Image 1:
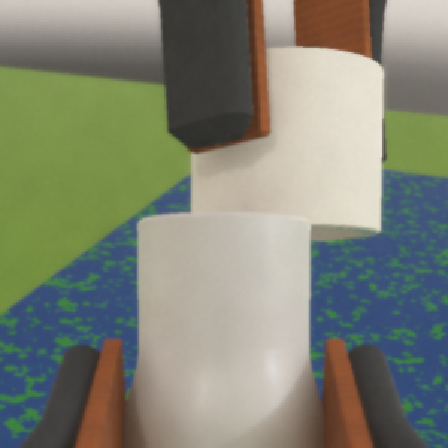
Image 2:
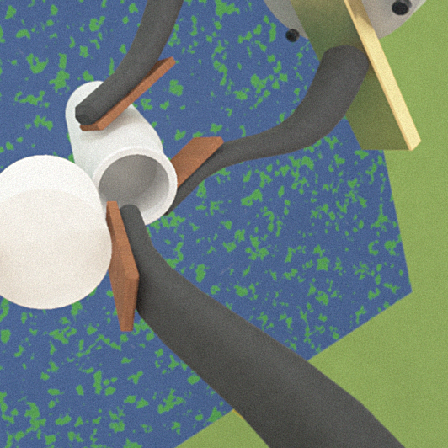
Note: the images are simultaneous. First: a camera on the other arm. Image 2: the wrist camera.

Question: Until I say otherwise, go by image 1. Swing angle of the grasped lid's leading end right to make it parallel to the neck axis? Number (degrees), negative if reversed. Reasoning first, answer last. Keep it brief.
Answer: Leading end at [285, 235]
20 mm back along its center line: [286, 98]
If it were straight, that would be at [286, 98]
The difference has a component of 0.1 px left
At about 6.74 px/mm, that's 0.1 / 6.74 = 0.0 mm
Its rear end leans asin(0.0 / 20) = 0° that way
Final answer: 0

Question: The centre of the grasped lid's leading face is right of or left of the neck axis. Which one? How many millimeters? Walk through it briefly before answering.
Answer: Leading end at [285, 235], neck at [224, 221]
Gap along the axis ≈ 0.2 mm
Pushed straight on, it lands at [285, 236]
Its miss has a component of 60.7 px right
Scale that way ≈ 7.21 px/mm
Offset = 60.7 / 7.21 = 8.4 mm
Final answer: 8.4 mm right

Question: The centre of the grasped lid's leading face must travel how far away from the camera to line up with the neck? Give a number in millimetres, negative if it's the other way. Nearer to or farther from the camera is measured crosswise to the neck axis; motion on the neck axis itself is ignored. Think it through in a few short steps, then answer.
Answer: Image 1: leading end at [285, 235], neck at [224, 221]
Image 2: leading end at [43, 209], neck at [133, 188]
Let g be the gap along the axis, d the offset away from image 1's camera, and s the offset to the right in image 1
s ≈ 8.4 mm
In image 1 it looks -2.0 mm out along the axis: 0.99 g - 0.1 d = -2.0
In image 2 it looks -22.3 mm across the axis (right is positive): -0.99 d - 0.11 s = -22.3
Solving: g = 0.2 mm, d = 21.6 mm
Final answer: -21.6
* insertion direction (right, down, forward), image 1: [0.00, 0.99, 0.11]
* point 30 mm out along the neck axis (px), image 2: [160, 243]
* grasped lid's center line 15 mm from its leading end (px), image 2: [44, 235]
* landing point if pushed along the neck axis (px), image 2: [43, 209]

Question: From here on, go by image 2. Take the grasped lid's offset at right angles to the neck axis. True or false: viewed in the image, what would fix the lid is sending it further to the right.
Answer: True
